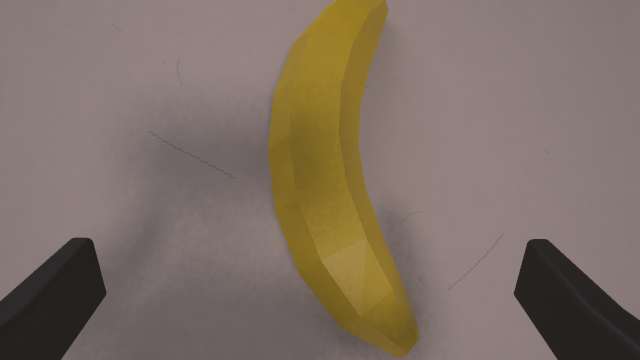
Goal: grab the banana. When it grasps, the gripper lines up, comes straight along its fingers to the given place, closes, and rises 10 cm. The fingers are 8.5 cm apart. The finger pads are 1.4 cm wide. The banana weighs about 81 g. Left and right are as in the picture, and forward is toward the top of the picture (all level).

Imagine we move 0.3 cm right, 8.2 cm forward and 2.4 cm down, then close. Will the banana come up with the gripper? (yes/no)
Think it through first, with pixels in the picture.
Open fingertips: (186, 3) and (458, 6)
Their height above the table: 5.0 cm
Way in: clear.
Between the pads: nothing. They close 2.3 cm short of it.
Answer: no
